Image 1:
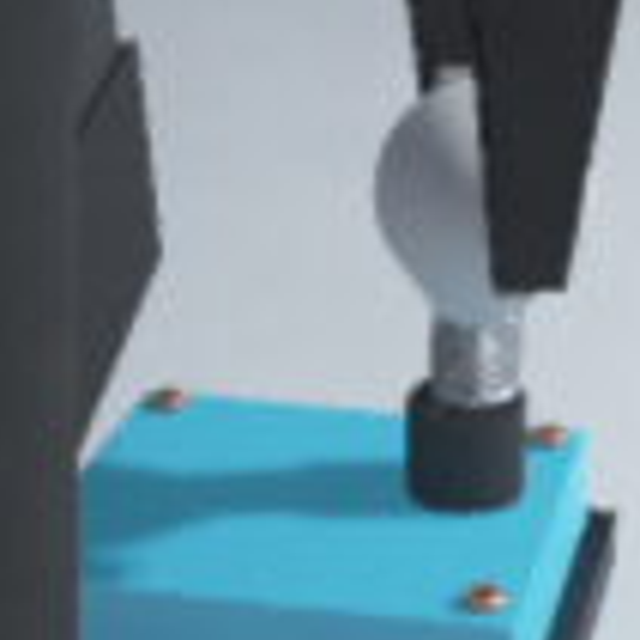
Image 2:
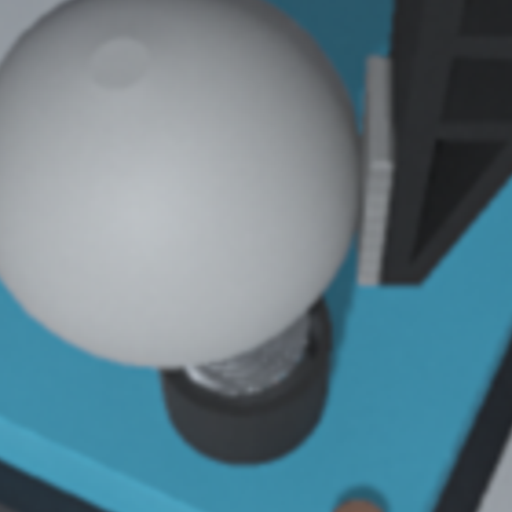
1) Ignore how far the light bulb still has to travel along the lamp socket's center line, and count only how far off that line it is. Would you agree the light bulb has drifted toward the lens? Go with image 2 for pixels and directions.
Yes
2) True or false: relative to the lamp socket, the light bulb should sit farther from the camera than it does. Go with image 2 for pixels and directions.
True
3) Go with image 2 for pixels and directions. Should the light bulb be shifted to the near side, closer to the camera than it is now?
No
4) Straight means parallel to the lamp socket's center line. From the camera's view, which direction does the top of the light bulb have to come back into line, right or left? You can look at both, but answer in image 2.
Right
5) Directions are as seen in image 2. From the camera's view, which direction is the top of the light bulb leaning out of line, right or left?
Left
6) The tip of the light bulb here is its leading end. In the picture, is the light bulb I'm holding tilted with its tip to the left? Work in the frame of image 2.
No
